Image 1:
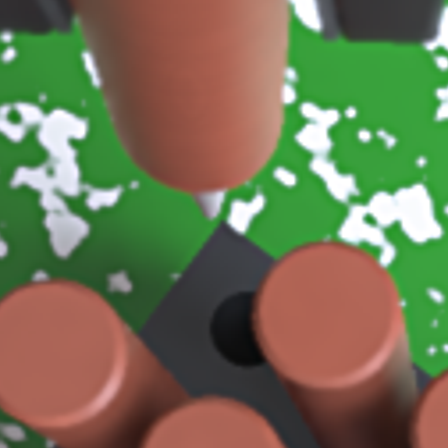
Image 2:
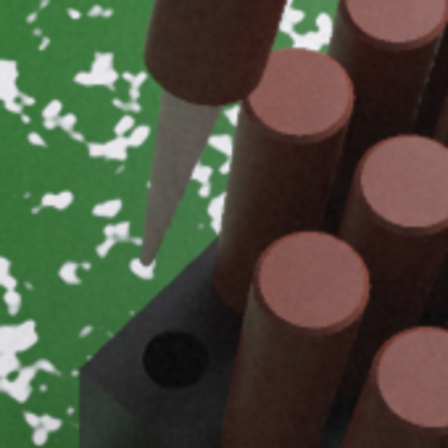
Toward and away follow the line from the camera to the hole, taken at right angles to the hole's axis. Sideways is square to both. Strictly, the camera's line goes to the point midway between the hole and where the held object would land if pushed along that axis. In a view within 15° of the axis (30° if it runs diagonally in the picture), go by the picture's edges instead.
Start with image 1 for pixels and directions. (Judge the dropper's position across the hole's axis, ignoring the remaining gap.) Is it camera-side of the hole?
No.
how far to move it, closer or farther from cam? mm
closer, 6 mm
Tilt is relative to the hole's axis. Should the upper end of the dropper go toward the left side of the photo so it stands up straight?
Yes
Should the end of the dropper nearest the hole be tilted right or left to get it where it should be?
right
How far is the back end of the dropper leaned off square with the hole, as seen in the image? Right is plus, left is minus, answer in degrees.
4°
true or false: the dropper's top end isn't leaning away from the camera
true
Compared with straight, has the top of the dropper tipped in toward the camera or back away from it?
It has tipped 10 degrees in toward the camera.
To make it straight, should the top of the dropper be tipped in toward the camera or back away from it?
It should be tipped 10 degrees back away from the camera.
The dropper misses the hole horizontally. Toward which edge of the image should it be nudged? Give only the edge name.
left
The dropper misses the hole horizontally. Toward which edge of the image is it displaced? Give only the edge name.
right
